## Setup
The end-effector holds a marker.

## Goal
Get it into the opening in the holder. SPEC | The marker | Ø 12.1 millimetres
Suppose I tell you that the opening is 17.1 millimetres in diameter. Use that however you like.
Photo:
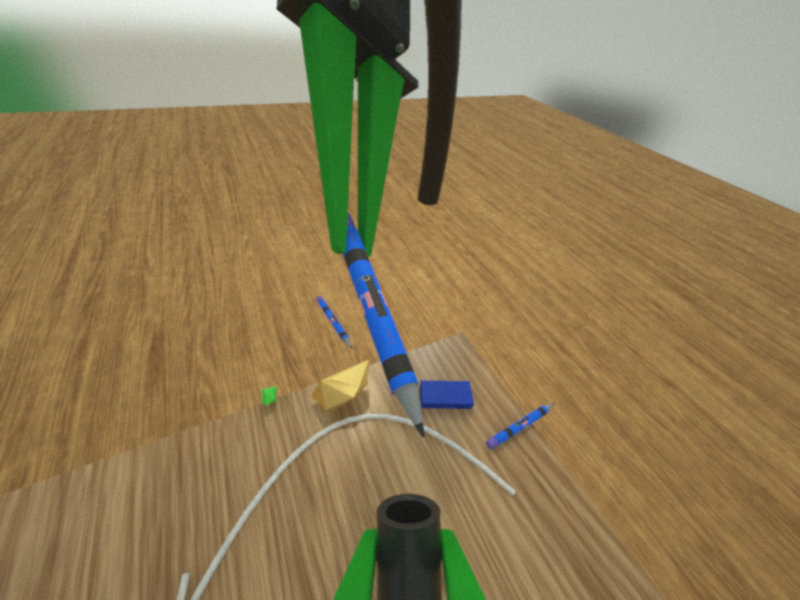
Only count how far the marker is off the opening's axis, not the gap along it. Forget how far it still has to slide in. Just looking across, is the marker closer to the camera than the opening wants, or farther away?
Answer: farther away
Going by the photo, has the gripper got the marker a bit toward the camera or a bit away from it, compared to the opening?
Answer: A bit away from the camera, 1.6 mm.
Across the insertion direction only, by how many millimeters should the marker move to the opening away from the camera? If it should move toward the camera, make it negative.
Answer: -1.6 mm
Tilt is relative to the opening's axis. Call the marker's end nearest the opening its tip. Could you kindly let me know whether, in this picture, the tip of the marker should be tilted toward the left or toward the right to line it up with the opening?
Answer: The tip should be tilted toward the left.
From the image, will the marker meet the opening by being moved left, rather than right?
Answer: Yes
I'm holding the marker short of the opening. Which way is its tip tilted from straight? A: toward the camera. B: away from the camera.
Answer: A
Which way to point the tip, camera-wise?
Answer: Away from the camera.
